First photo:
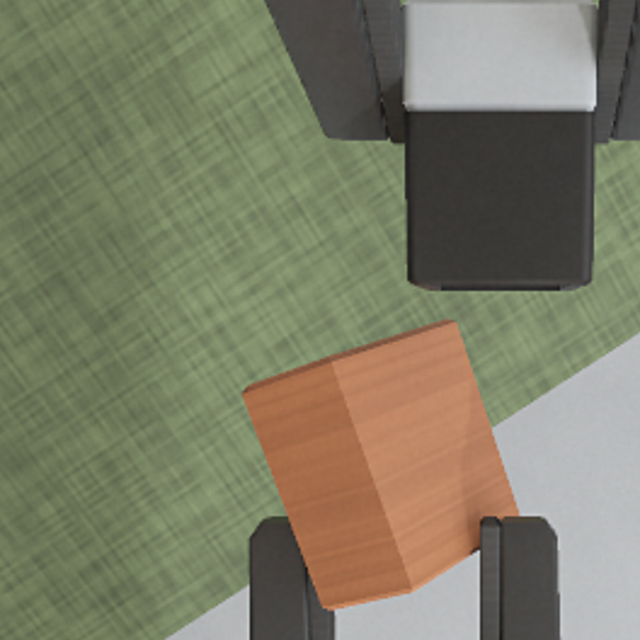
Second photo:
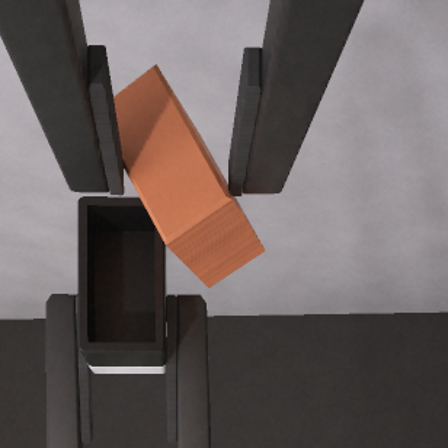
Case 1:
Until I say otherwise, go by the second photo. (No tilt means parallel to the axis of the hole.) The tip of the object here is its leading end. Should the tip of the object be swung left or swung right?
It should be swung left.
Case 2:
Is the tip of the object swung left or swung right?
It's swung right.
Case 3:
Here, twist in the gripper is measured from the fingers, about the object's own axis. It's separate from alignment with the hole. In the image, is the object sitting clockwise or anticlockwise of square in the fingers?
anticlockwise
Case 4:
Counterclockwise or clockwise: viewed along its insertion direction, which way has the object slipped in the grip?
It has slipped counterclockwise in the grip.
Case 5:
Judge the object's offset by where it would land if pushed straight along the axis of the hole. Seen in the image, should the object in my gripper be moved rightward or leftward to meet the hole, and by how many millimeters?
Leftward, 17.0 mm
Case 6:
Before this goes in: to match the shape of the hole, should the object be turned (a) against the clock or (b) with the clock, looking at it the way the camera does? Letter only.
b
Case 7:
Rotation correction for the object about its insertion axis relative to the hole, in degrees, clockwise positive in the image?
+29
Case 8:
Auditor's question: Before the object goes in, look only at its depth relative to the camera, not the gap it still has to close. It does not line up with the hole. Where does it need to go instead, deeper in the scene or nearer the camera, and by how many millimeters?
Nearer the camera, 8.6 mm
